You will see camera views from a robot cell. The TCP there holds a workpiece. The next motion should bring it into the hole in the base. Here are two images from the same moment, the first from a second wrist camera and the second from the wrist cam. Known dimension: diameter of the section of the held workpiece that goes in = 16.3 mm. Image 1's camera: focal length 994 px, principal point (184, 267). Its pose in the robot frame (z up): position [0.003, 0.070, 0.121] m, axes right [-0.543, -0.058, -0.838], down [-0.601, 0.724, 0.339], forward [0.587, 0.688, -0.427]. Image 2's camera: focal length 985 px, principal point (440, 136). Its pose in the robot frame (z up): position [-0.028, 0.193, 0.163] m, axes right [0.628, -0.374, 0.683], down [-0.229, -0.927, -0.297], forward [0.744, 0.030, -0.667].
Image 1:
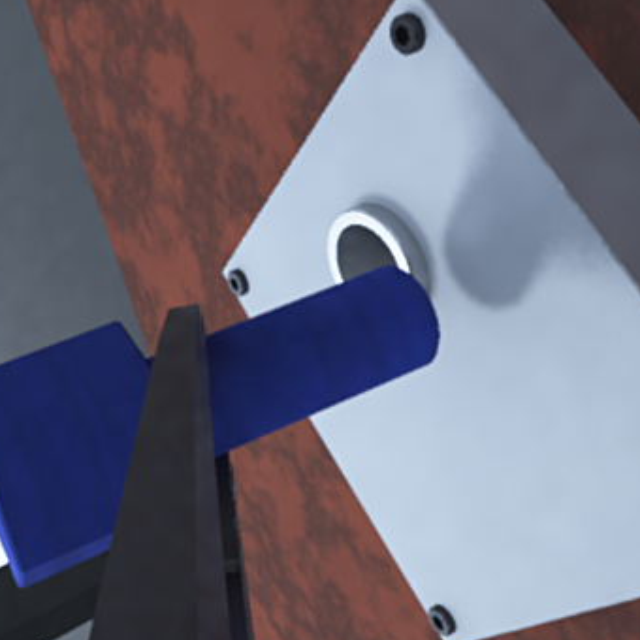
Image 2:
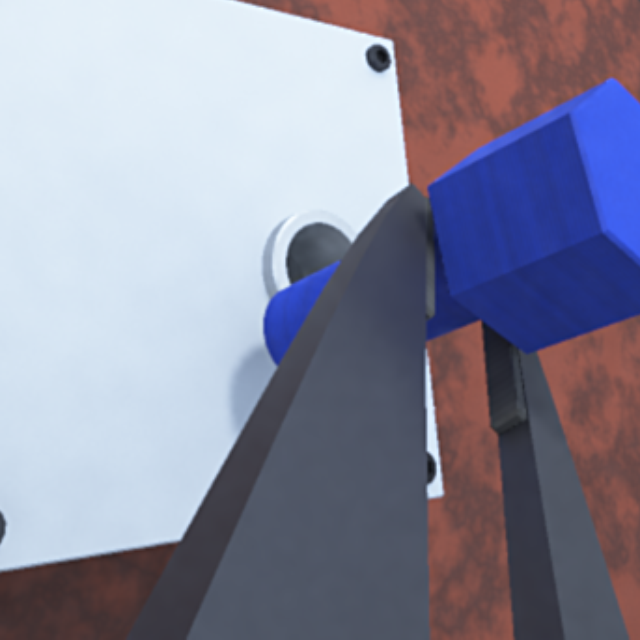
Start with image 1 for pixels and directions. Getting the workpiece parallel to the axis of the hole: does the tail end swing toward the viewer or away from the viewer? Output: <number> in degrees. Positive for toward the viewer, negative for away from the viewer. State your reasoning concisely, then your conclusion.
If it were straight, the workpiece would be seen about 54° from end-on
It's seen about 62° from end-on
Its tail end leans 62 - 54 = 8° away from the viewer, so its tip points toward the viewer
Answer: 8

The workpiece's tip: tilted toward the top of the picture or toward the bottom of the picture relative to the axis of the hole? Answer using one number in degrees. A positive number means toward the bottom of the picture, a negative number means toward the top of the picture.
3

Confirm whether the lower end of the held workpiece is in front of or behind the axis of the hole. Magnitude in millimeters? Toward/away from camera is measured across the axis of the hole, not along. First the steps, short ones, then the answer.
Image 1: tip at (411, 312), hole at (368, 271)
Image 2: tip at (299, 336), hole at (324, 268)
Let g be the gap along the axis, d the offset away from image 1's camera, and s the offset downward in image 1
s ≈ 8.9 mm
In image 1 it looks -3.2 mm out along the axis: 0.82 g + 0.57 d - 0.02 s = -3.2
In image 2 it looks 9.2 mm across the axis (down is positive): -0.87 d - 0.49 s = 9.2
Solving: g = 7.1 mm, d = -15.6 mm
Answer: in front, 15.6 mm

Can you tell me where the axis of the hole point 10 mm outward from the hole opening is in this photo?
(322, 291)

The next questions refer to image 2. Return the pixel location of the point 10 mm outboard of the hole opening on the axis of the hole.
(359, 256)

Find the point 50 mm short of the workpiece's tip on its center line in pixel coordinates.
(536, 231)

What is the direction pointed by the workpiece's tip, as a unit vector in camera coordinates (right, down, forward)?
[-0.72, 0.40, 0.57]

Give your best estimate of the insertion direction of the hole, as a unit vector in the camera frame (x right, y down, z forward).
[-0.68, 0.30, 0.67]

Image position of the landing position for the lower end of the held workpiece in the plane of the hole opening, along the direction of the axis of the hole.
(274, 343)

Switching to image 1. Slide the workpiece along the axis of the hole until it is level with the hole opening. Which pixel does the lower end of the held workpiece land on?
(445, 296)

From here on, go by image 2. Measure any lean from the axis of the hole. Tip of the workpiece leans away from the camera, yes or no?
No

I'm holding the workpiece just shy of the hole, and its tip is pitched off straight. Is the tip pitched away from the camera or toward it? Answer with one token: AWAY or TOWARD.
TOWARD
